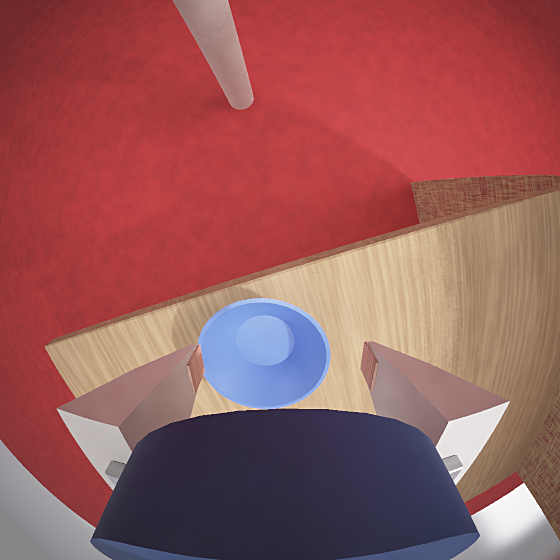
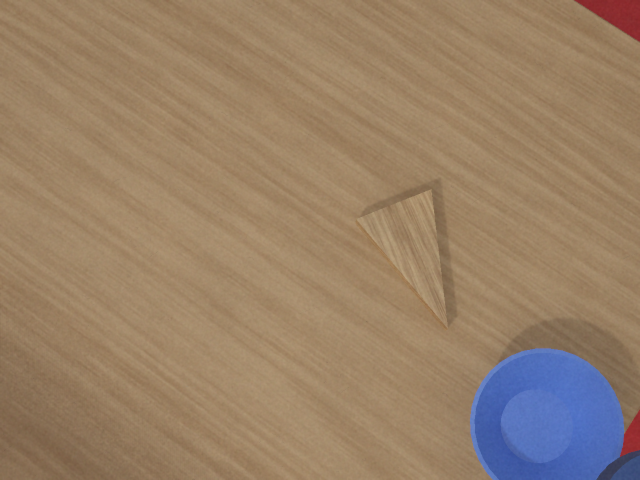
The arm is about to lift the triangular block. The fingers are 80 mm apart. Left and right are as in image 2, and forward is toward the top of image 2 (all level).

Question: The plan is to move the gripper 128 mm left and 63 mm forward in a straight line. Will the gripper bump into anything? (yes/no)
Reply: no
